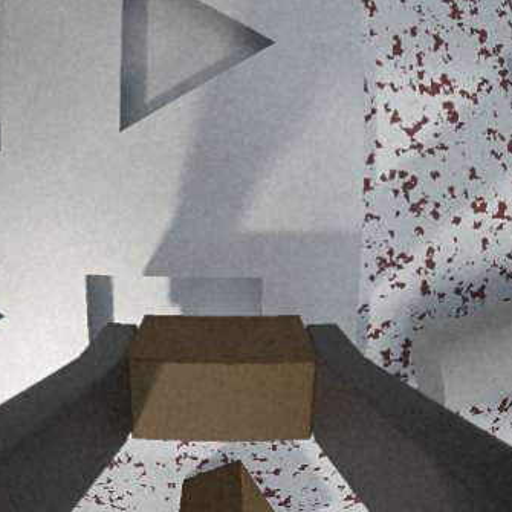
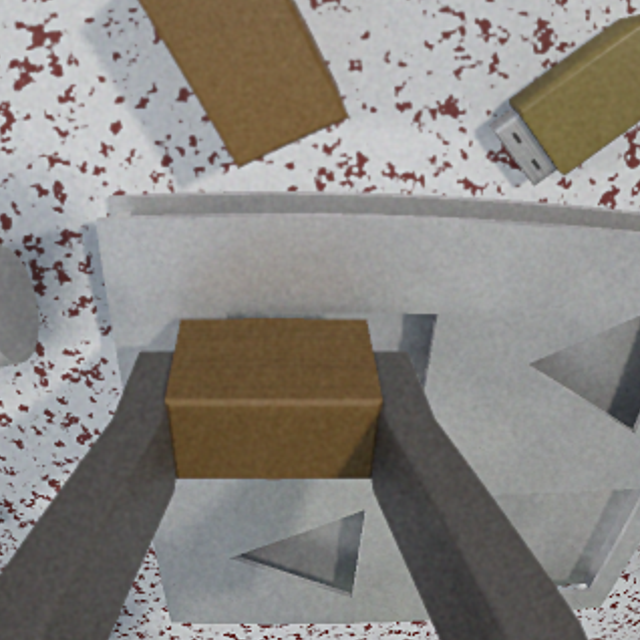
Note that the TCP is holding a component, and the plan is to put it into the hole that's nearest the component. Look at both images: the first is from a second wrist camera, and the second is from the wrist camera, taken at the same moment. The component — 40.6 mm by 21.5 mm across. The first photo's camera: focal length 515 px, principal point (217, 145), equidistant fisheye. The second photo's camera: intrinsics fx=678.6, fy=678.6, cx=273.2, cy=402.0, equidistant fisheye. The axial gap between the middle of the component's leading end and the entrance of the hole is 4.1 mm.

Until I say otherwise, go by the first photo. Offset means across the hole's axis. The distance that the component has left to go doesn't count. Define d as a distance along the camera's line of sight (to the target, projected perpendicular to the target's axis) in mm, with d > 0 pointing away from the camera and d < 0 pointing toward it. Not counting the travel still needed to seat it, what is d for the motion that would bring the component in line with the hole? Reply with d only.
-3.7
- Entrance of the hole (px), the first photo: (172, 327)
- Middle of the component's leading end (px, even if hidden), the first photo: (221, 351)
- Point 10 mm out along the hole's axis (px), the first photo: (169, 341)
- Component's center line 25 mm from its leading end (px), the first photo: (221, 395)
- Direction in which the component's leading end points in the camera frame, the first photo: [0.01, -0.02, 1.00]
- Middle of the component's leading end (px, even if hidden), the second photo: (273, 356)
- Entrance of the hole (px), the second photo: (330, 363)
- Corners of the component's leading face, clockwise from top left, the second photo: (184, 319), (362, 319), (355, 390), (191, 390)
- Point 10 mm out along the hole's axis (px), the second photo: (333, 390)
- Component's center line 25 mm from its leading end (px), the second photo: (273, 430)
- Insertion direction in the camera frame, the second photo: [0.00, -0.65, 0.76]
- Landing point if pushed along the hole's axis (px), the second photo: (273, 345)
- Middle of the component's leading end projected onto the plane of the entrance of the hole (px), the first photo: (221, 345)
